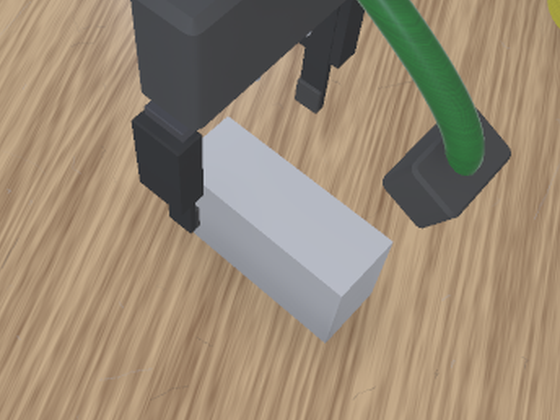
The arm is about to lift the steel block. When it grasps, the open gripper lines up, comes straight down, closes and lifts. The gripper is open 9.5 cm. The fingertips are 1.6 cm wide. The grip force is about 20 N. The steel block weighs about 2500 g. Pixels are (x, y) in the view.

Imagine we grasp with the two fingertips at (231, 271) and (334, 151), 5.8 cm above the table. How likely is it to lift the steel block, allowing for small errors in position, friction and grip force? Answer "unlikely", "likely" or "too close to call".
too close to call
